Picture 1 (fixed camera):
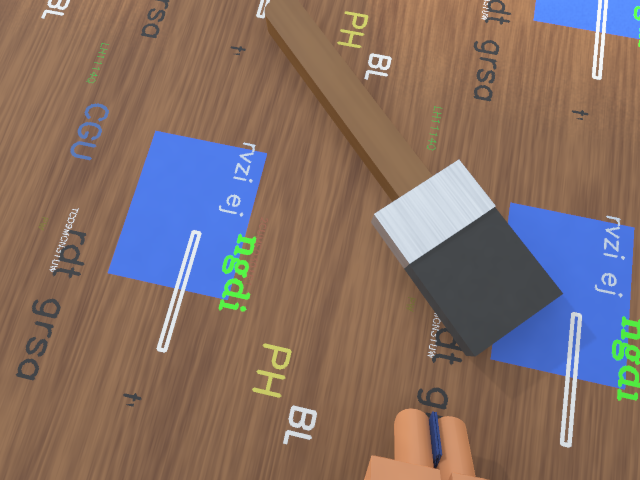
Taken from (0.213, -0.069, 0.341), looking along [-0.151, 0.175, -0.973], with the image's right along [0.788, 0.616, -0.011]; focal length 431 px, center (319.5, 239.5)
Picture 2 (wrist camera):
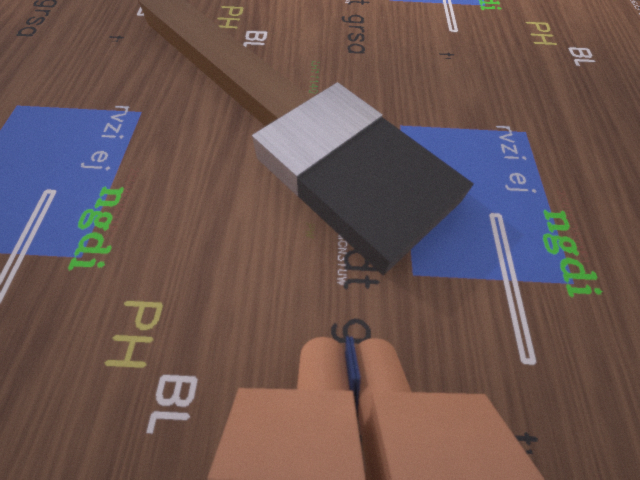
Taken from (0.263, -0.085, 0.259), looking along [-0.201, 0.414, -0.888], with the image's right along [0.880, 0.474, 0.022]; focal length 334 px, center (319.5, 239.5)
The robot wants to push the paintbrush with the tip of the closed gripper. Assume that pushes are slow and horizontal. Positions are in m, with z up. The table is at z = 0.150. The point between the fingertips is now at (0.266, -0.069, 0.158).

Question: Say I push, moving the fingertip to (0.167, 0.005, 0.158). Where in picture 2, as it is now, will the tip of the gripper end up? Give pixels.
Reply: (221, 91)

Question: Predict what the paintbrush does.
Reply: It slides along with almost no turn.

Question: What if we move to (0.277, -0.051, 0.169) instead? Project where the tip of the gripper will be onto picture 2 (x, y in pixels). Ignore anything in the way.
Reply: (417, 314)

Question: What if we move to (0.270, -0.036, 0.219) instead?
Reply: (495, 136)
